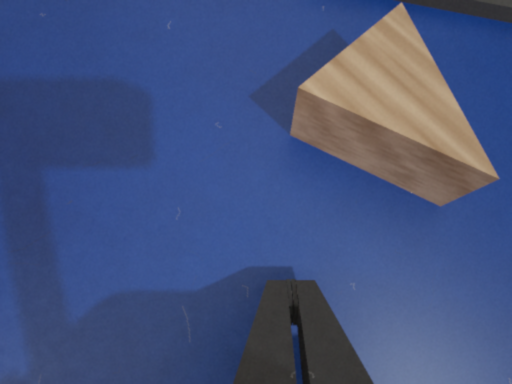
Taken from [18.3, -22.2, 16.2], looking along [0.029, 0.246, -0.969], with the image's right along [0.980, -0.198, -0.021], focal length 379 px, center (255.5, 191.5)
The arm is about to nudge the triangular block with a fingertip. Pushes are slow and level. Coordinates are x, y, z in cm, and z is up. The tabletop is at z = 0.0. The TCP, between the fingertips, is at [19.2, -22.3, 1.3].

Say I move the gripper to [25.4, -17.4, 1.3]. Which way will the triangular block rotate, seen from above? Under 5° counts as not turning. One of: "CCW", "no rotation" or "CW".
CCW
